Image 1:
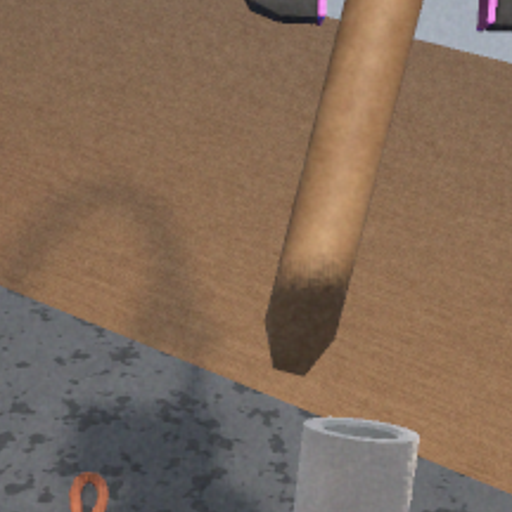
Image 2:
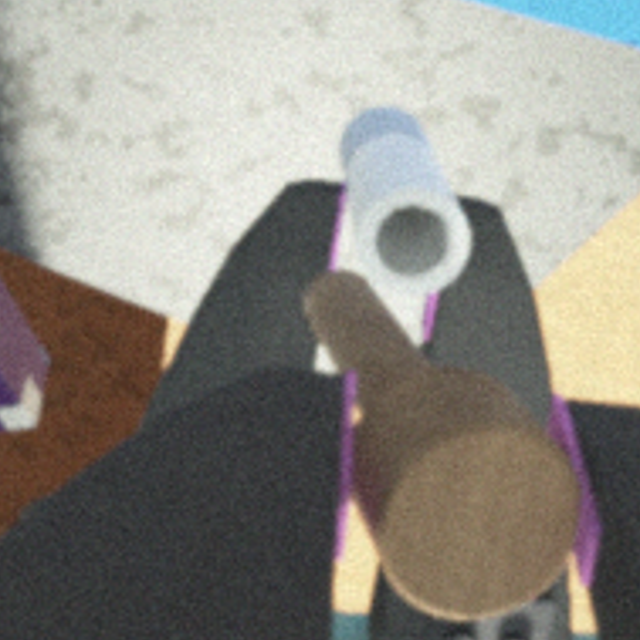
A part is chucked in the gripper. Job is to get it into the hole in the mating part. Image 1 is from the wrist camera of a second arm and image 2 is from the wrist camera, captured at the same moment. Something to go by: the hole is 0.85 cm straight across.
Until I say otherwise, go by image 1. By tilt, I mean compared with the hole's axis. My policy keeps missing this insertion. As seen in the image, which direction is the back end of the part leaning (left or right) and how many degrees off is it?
Right, 8 degrees
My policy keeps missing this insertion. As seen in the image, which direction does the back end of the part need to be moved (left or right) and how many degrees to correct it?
Left, 8 degrees
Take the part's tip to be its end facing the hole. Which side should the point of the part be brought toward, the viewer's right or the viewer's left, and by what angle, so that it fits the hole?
The viewer's right, 8°
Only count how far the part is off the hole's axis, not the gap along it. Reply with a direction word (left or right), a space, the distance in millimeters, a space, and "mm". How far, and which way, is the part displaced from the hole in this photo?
left 8.5 mm
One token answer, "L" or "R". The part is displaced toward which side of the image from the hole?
L
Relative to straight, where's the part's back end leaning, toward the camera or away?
It's leaning away from the camera.
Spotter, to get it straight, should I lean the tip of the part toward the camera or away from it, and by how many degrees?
Away from the camera, 5°
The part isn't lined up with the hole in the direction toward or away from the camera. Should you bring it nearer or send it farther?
Farther
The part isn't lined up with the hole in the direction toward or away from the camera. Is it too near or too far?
Too near
